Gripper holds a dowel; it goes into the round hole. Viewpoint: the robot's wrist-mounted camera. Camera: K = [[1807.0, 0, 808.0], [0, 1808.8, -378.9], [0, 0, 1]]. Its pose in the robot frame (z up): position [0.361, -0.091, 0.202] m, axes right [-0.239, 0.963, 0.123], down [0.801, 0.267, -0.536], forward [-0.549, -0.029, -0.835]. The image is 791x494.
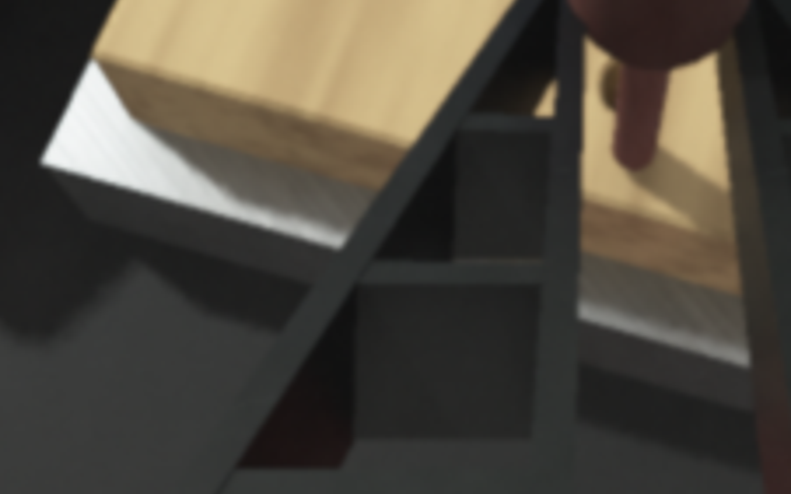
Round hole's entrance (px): (630, 85)
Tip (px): (634, 148)
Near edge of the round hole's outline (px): (626, 115)
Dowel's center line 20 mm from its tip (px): (645, 73)
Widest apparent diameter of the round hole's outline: 60 px
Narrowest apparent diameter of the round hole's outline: 58 px
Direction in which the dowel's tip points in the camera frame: [-0.13, 0.54, 0.83]
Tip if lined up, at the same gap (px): (631, 79)
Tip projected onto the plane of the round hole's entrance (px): (633, 154)
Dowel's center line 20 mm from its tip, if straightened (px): (644, 74)
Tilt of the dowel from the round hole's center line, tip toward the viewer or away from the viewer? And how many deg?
0°
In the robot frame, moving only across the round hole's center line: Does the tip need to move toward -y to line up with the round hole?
Yes
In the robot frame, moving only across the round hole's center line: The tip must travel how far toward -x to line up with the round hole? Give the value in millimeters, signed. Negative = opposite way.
+6
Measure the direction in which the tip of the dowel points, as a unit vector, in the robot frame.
[0.00, 0.00, -1.00]
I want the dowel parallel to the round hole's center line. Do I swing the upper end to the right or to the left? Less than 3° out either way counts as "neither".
neither
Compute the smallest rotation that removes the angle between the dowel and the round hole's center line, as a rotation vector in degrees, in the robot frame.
[0, 0, 0]
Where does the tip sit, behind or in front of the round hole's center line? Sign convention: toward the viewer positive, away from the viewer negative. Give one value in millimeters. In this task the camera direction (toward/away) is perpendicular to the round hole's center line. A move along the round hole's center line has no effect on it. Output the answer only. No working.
+6
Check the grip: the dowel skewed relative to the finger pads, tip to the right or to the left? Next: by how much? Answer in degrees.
0°
